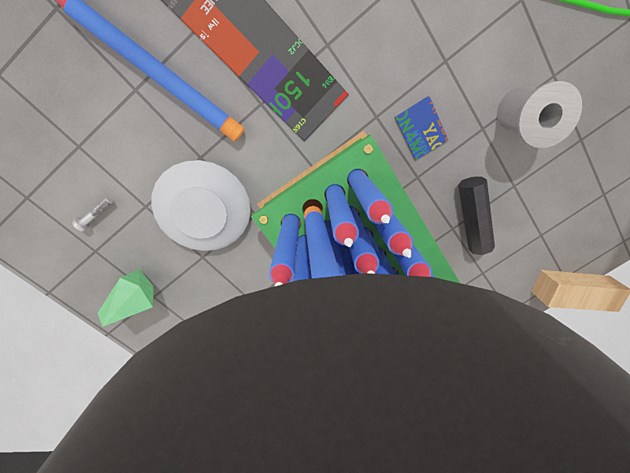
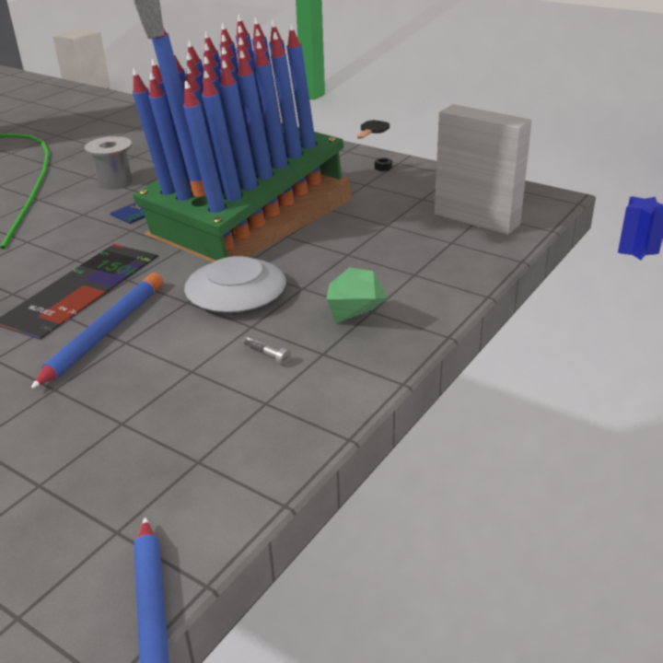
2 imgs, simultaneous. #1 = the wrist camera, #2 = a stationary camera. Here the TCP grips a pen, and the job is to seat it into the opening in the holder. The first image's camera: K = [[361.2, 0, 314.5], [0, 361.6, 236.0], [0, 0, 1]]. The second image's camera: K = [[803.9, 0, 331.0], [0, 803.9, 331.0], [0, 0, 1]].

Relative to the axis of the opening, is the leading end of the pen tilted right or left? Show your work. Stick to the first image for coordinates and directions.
Leading end at [312, 214]
50 mm back along its center line: [319, 243]
If it were straight, that would be at [313, 243]
The difference has a component of 5.8 px right
At about 2.21 px/mm, that's 5.8 / 2.21 = 2.6 mm
Its rear end leans asin(2.6 / 50) = 3° that way, so its leading end points left
=> Left

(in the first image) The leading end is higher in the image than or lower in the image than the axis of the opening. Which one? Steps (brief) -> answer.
Leading end at [312, 214], opening at [312, 209]
Gap along the axis ≈ 5.2 mm
Pushed straight in, it lands at [312, 212]
Its miss has a component of 2.9 px down in the image
Scale that way ≈ 1.63 px/mm
Offset = 2.9 / 1.63 = 1.8 mm
=> Lower
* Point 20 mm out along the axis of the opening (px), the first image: [312, 218]
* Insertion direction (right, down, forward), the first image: [-0.01, -0.32, 0.95]
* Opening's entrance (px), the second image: [200, 201]
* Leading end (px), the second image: [201, 194]
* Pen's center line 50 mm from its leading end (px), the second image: [182, 123]
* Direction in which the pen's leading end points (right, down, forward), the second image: [0.14, 0.78, 0.61]
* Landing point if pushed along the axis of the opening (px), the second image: [203, 200]

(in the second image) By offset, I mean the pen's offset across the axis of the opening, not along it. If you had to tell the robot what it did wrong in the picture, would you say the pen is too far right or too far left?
I'd say it's too far right.

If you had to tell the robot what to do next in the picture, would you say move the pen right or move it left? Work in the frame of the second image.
I'd say move it left.
